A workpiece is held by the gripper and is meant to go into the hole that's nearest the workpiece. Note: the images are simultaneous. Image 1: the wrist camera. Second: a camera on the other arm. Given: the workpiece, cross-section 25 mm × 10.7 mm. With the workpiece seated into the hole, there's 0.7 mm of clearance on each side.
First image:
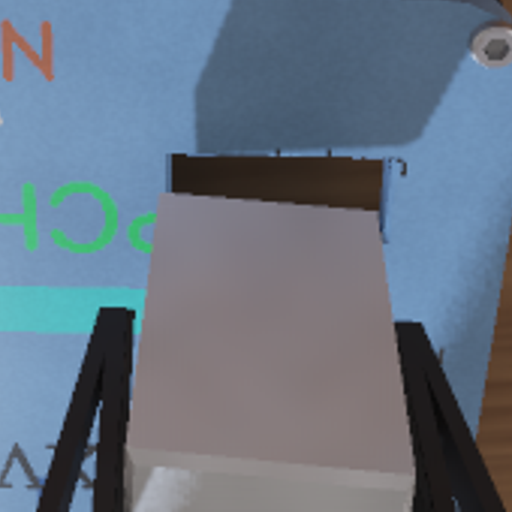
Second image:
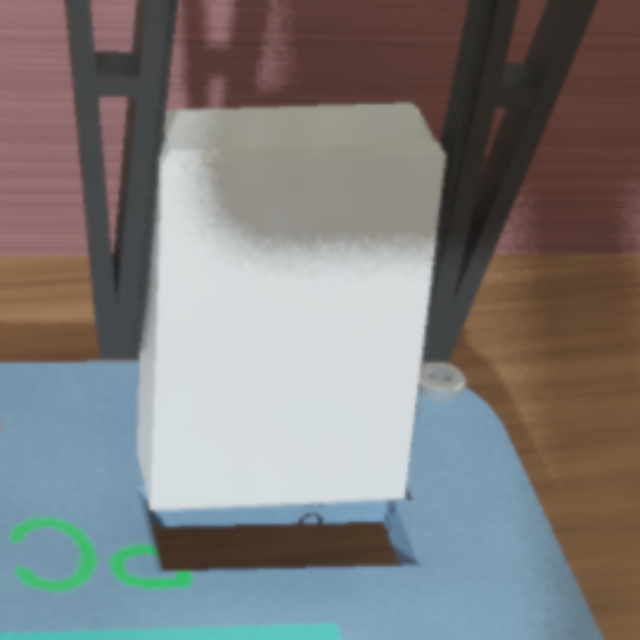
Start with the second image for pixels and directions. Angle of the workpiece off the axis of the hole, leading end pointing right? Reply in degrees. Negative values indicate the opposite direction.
5.1

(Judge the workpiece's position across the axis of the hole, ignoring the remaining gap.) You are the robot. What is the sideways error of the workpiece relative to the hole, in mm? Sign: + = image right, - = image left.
-2 mm

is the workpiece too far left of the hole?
yes

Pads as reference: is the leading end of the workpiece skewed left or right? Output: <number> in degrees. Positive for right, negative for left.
3.4

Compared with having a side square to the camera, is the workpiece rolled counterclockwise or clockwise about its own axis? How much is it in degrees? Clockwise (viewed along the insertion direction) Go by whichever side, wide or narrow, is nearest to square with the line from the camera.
12.1° counterclockwise

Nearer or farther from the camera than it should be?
nearer

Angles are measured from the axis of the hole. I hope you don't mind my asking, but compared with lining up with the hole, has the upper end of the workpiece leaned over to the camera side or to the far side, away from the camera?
Far side

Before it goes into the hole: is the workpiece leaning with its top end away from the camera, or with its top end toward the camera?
away
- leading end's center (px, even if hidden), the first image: (264, 235)
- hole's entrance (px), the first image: (279, 199)
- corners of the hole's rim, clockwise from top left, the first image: (171, 157), (393, 161), (384, 239), (170, 235)
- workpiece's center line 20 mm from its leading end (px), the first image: (264, 366)
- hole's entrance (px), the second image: (280, 525)
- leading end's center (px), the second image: (267, 481)
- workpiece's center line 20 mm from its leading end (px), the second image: (281, 300)
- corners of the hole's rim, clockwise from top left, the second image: (144, 491), (391, 486), (420, 561), (162, 567)
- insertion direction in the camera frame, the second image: [-0.08, 0.74, 0.67]
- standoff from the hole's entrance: 6 mm
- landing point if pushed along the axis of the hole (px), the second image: (259, 527)
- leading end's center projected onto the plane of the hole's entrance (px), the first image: (261, 199)

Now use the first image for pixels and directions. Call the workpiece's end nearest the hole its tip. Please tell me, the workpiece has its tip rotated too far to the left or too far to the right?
Too far to the right.

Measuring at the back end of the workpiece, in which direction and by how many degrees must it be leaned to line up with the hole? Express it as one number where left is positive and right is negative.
-2.5°
